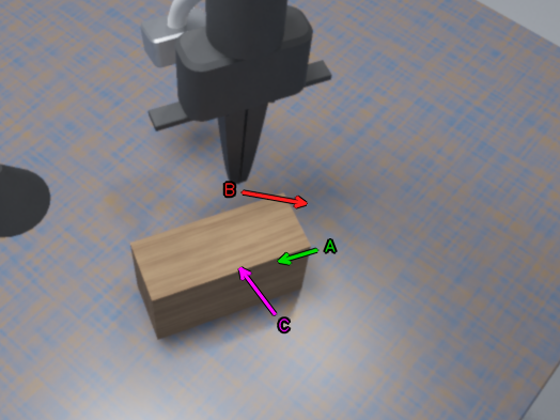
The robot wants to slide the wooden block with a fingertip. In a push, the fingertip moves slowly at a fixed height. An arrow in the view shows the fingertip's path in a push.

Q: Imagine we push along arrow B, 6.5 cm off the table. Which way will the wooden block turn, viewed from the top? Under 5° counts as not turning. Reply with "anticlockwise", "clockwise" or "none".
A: clockwise

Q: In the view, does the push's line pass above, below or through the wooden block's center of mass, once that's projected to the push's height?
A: Above it

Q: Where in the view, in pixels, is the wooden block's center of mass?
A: [220, 266]

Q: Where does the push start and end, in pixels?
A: From [243, 192] to [304, 203]
